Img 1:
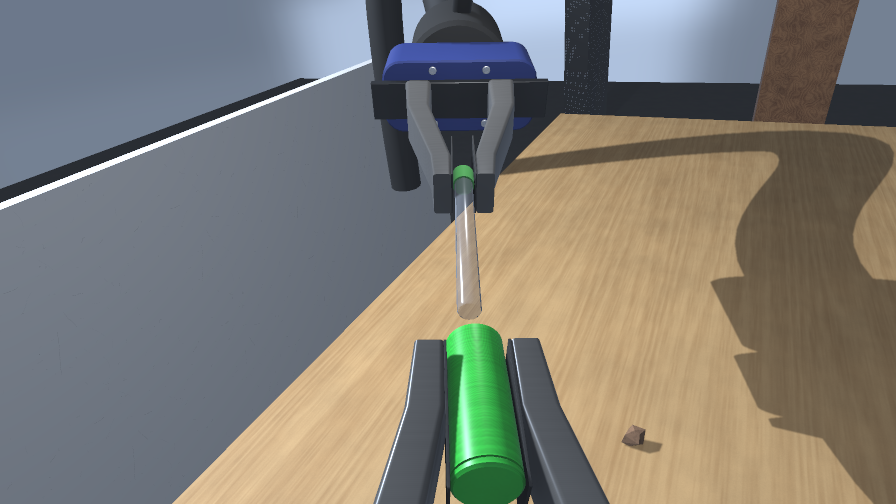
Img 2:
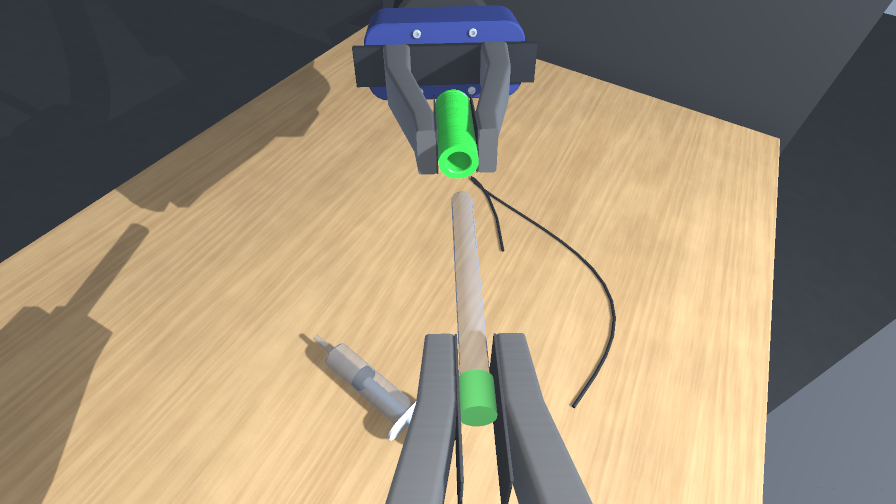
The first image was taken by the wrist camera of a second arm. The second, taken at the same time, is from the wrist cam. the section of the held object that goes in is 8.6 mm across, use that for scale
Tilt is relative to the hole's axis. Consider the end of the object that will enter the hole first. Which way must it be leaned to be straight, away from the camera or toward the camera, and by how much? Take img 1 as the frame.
Toward the camera, 5°

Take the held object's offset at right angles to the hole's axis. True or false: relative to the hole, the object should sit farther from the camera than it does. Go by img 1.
False

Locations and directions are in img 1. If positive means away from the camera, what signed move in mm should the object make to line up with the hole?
-3.2 mm

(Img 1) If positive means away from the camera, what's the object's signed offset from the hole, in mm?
+3.2 mm

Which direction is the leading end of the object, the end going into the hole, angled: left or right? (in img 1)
left

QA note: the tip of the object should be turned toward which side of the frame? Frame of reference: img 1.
Right
